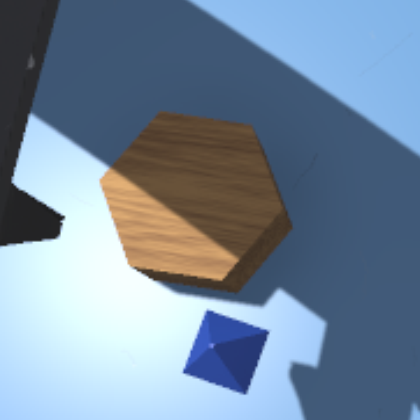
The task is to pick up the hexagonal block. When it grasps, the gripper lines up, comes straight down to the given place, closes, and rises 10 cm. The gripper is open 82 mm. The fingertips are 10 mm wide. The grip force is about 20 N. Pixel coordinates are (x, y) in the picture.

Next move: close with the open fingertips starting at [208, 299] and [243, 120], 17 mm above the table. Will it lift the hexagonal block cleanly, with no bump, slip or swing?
Yes.
